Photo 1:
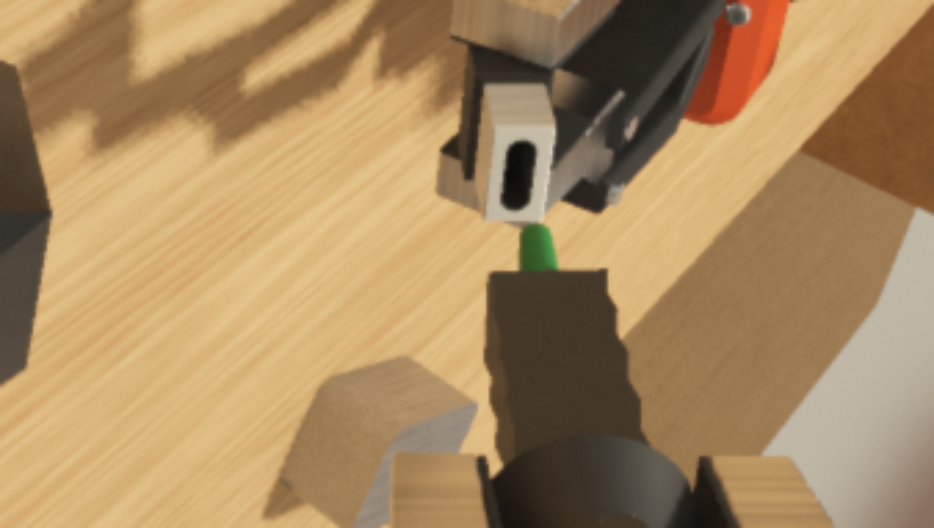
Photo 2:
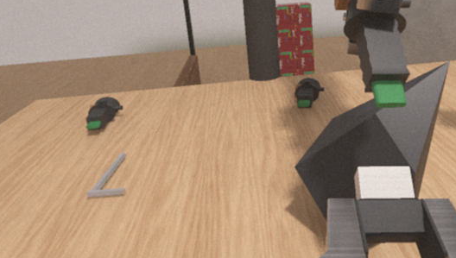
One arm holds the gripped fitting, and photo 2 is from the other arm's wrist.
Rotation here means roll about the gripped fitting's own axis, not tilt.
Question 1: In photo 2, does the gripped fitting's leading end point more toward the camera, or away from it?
toward
